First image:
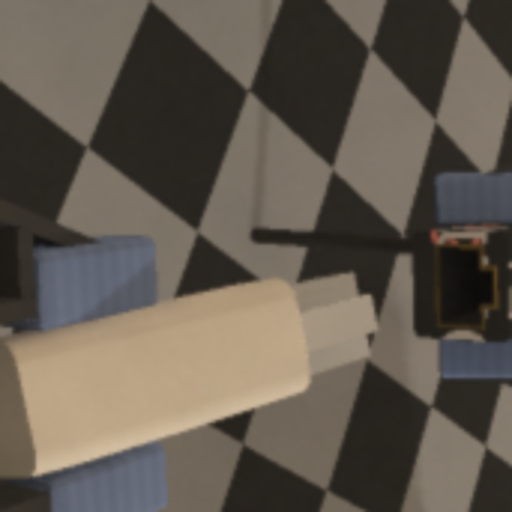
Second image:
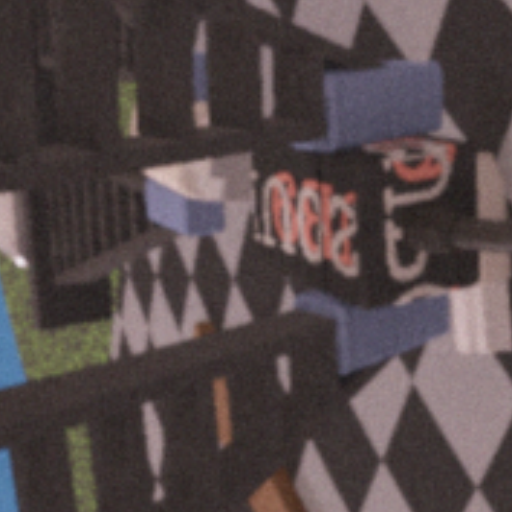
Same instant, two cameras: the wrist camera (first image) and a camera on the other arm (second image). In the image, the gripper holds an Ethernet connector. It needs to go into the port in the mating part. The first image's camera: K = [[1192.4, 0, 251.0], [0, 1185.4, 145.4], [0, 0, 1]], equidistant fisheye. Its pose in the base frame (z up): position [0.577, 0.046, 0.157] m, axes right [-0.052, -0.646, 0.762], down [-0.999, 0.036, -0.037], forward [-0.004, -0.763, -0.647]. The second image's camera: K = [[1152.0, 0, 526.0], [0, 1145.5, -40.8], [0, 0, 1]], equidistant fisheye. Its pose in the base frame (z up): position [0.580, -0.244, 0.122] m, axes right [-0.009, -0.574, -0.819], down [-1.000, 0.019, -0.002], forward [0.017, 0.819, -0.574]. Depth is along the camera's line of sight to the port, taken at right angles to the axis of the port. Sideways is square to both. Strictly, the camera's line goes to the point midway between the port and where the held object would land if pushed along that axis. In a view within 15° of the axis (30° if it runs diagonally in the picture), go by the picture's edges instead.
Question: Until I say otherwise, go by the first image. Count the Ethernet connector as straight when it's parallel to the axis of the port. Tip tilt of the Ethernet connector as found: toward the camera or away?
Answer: As found, the tip is tilted 10° toward the camera.

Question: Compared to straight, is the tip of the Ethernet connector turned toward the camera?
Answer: Yes

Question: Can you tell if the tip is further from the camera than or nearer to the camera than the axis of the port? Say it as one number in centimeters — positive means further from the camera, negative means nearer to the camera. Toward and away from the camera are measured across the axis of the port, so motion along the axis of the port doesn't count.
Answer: +0.5

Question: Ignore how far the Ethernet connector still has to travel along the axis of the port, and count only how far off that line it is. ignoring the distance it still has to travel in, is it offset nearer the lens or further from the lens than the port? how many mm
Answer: further from the lens, 5 mm

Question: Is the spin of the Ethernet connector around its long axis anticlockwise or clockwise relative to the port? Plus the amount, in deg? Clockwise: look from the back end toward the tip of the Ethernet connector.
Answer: 11 degrees anticlockwise
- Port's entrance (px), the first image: [460, 286]
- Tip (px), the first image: [345, 316]
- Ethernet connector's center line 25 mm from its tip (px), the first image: [213, 353]
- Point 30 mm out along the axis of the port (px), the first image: [365, 316]
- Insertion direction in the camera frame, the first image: [0.57, -0.03, 0.82]
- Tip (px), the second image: [246, 165]
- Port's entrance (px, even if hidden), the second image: [311, 193]
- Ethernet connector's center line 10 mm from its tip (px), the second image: [228, 158]
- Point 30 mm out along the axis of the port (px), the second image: [210, 162]
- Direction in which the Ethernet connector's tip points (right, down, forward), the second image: [0.51, -0.06, -0.86]
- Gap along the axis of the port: 2.7 cm
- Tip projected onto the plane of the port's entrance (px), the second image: [343, 193]
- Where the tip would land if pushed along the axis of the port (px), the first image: [433, 289]
